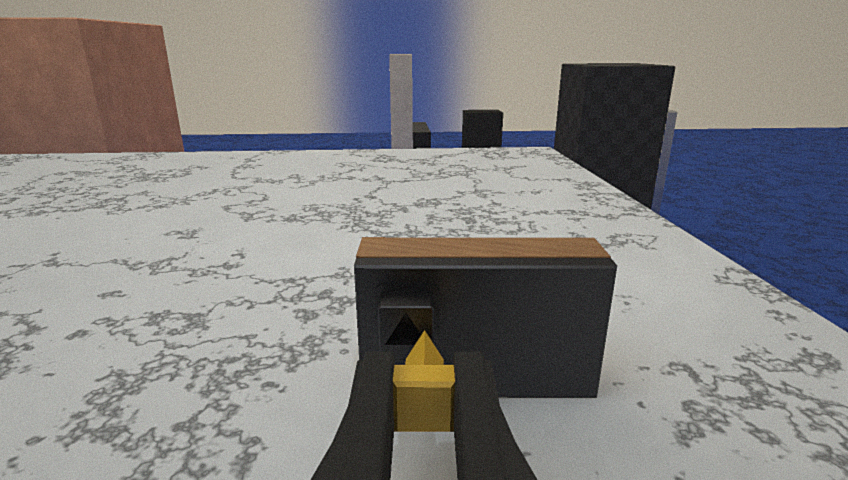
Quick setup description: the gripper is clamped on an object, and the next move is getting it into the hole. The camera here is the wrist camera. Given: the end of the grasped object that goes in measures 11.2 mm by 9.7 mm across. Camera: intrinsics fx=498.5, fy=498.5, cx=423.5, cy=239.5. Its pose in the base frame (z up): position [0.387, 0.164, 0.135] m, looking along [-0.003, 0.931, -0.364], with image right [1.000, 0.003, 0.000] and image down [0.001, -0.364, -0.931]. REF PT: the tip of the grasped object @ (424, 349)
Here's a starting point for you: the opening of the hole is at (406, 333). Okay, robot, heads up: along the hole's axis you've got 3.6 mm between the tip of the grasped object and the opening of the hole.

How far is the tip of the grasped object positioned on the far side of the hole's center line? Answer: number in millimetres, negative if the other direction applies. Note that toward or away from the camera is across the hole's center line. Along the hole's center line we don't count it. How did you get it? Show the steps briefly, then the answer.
Tip at (424, 349), hole at (406, 333)
Gap along the axis ≈ 3.6 mm
Pushed straight in, it lands at (424, 343)
Its miss has a component of 8.5 px away from the camera
Scale that way ≈ 2.85 px/mm
Offset = 8.5 / 2.85 = 3.0 mm
Answer: 3.0
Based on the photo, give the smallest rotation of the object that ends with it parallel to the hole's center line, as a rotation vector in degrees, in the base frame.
[2, 0, 0]
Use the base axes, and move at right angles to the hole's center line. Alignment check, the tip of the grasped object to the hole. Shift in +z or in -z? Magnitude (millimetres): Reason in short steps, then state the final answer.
Move right ≈ -5.7 mm, along [1.00, 0.00, -0.04]
Move away from the camera ≈ -3.0 mm, along [-0.04, 0.00, -1.00]
z: -5.7 × -0.04 + -3.0 × -1.0 = 3.2 mm
Answer: +z, 3.2 mm
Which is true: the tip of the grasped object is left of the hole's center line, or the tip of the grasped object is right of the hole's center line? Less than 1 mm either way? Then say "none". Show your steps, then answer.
Tip at (424, 349), hole at (406, 333)
Gap along the axis ≈ 3.6 mm
Pushed straight in, it lands at (424, 343)
Its miss has a component of 18.8 px right
Scale that way ≈ 3.31 px/mm
Offset = 18.8 / 3.31 = 5.7 mm
Answer: right
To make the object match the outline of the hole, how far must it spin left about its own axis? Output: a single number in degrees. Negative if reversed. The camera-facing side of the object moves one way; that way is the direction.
0
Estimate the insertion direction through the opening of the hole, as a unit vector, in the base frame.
[0.00, 1.00, 0.00]
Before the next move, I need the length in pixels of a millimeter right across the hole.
3.3
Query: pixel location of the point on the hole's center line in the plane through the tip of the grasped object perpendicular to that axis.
(405, 340)
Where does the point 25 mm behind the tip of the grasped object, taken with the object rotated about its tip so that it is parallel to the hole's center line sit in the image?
(424, 406)
